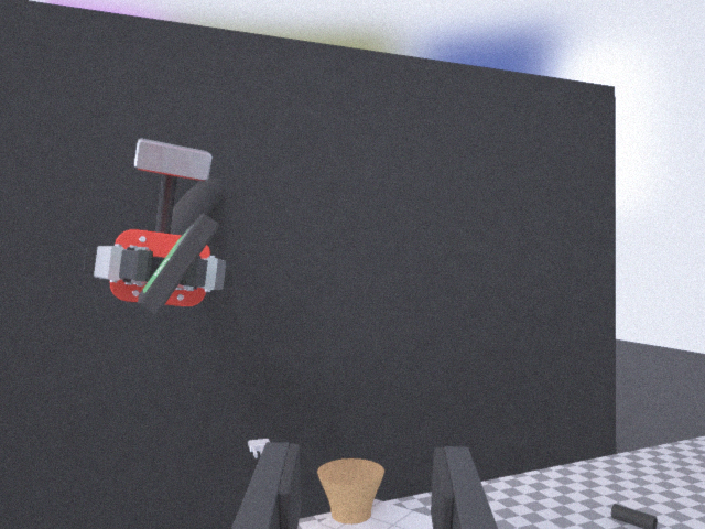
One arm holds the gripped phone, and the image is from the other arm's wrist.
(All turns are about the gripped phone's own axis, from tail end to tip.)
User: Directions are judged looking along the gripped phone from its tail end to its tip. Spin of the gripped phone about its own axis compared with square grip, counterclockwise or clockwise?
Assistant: Counterclockwise
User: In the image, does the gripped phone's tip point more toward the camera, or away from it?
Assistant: Toward
